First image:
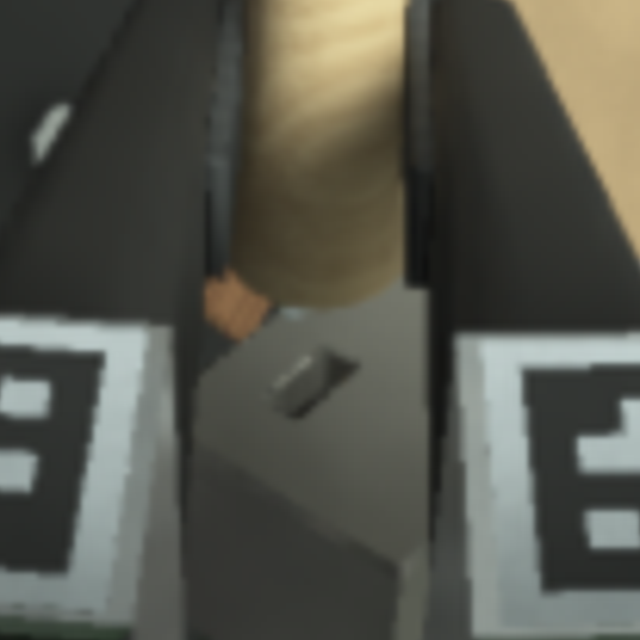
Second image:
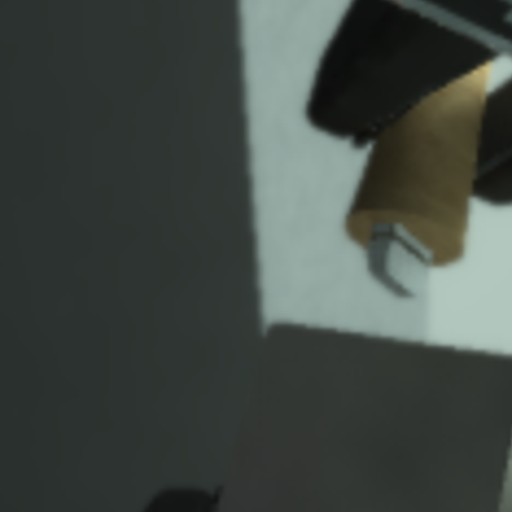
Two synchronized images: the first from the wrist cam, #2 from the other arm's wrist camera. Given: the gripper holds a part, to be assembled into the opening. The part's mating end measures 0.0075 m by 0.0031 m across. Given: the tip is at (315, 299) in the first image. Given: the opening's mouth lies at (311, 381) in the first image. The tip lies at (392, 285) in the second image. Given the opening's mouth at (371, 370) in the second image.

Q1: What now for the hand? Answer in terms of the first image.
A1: Roll the part 22° counterclockwise, as seen from its rear end. Then slide it straight in.

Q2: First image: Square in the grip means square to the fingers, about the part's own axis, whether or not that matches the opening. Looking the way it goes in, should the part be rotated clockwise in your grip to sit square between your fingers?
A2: Yes

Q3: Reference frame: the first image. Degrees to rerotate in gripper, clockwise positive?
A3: +30°
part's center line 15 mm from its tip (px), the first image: (320, 150)
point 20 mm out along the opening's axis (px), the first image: (320, 196)
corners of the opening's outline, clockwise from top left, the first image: (262, 398), (326, 345), (359, 364), (296, 419)
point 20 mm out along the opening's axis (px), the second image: (414, 196)
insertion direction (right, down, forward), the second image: [-0.23, 0.86, -0.45]
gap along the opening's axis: 9 mm
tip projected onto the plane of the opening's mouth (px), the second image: (371, 370)
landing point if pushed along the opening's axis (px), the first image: (311, 381)
